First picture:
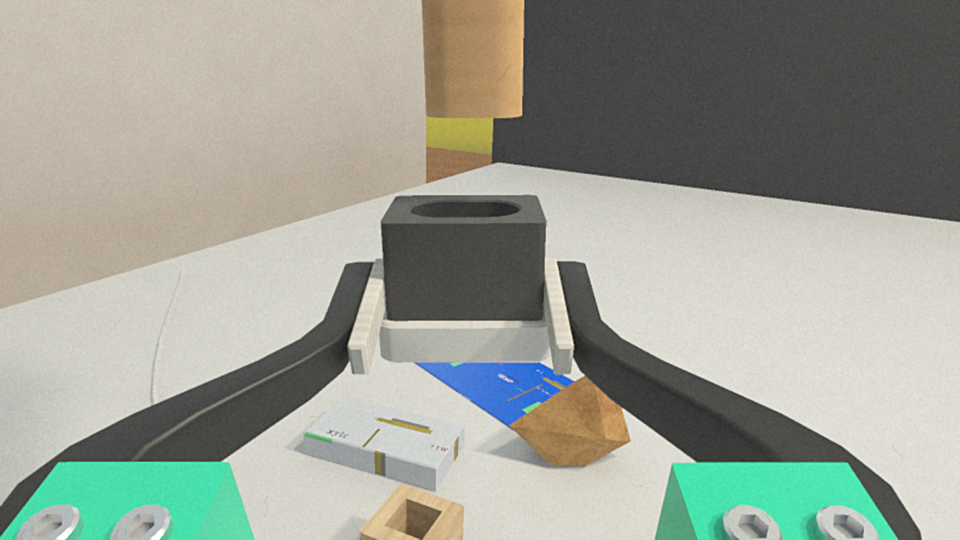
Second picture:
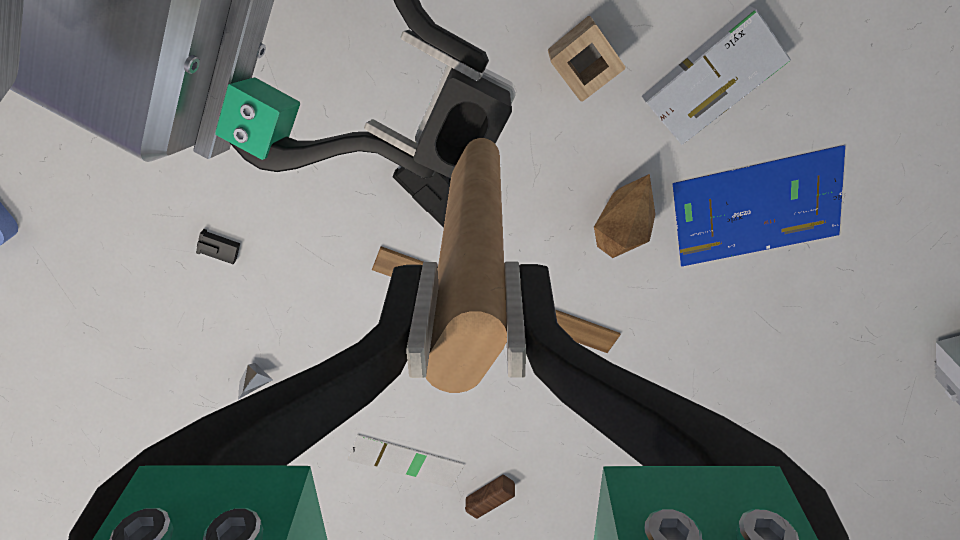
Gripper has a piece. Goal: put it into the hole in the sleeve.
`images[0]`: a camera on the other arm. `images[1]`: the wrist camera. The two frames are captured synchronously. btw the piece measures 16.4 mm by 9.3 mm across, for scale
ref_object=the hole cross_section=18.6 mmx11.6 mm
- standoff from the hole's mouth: 15 mm
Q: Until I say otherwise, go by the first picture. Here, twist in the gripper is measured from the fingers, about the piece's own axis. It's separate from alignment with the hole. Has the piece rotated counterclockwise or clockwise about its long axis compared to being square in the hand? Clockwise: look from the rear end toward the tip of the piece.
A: clockwise
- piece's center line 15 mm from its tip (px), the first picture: (472, 19)
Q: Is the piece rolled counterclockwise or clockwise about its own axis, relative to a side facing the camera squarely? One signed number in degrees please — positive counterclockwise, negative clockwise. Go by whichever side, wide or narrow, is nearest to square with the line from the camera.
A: -3
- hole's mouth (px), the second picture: (461, 134)
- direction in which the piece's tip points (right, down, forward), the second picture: [0.01, -0.51, 0.86]
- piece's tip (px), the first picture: (473, 115)
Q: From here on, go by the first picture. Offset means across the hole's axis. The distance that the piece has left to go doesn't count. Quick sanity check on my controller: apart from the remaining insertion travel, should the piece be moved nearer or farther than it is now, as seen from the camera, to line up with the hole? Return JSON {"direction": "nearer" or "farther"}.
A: {"direction": "nearer"}
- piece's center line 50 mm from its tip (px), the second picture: (469, 262)
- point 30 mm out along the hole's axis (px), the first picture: (461, 16)
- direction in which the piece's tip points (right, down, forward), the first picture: [0.01, 0.94, 0.35]
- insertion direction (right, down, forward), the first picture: [0.01, 0.94, 0.35]
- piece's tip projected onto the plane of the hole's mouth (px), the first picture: (474, 200)
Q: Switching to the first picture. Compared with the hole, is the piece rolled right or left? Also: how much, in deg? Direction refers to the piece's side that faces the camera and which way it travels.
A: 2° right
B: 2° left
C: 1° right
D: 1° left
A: B
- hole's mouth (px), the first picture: (464, 207)
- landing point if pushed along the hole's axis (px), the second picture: (476, 147)
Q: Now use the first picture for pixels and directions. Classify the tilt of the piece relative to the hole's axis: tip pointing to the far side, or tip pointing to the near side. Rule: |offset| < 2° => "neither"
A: neither
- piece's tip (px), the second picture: (475, 166)
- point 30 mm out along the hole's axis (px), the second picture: (456, 175)
